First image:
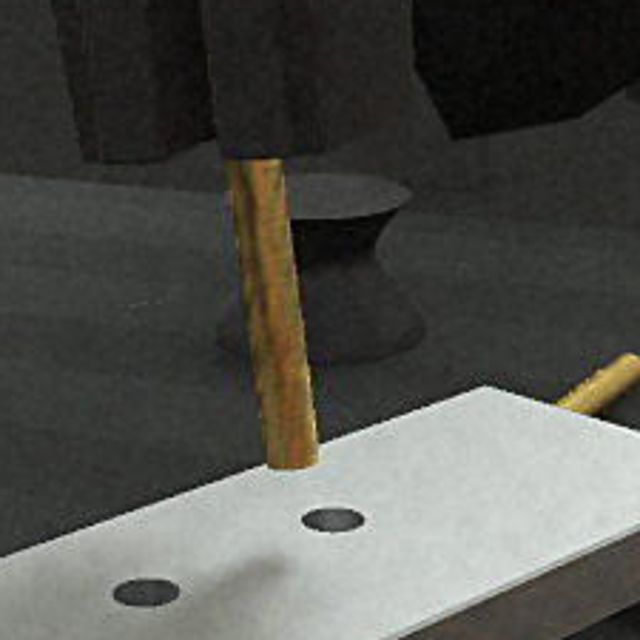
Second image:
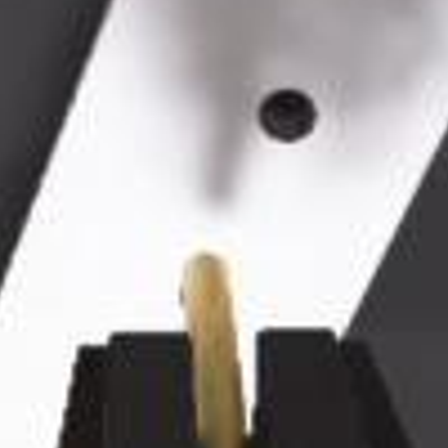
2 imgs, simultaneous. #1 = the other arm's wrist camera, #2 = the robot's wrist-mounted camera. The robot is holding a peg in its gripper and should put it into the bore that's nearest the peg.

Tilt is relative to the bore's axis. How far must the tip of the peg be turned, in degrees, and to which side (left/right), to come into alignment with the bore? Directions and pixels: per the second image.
6 degrees, right

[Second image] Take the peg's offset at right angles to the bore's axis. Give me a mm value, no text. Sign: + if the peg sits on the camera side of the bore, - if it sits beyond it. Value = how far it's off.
7.4

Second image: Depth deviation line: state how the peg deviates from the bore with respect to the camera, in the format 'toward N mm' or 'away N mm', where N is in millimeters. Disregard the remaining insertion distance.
toward 7.4 mm
